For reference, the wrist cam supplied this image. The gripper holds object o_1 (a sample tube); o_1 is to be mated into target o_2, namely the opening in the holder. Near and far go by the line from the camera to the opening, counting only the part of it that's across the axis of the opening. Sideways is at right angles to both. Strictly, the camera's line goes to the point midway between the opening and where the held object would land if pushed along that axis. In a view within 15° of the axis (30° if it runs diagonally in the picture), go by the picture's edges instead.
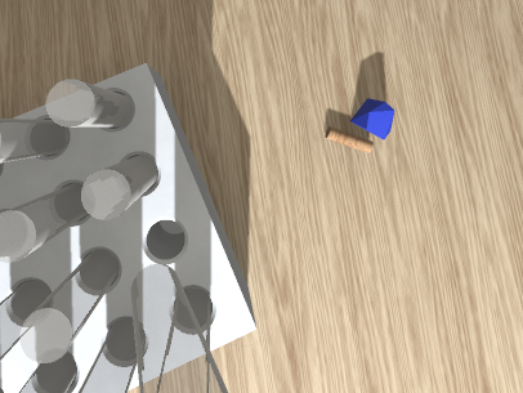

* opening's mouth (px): (165, 240)
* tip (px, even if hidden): (155, 288)
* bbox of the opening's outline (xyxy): [145, 220, 184, 261]
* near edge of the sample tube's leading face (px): (163, 266)
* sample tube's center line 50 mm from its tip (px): (173, 357)
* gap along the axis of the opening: 57.6 mm
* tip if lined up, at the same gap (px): (146, 282)
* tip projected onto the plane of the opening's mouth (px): (171, 244)
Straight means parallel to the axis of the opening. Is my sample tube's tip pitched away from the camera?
Yes.
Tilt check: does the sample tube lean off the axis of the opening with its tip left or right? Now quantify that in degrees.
left, 13.4 degrees
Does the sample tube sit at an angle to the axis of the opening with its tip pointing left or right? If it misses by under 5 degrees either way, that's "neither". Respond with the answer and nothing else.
left
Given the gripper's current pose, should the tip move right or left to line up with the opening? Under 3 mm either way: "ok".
left
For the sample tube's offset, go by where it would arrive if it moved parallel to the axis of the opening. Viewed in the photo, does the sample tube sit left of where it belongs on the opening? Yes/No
No
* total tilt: 14.9 degrees
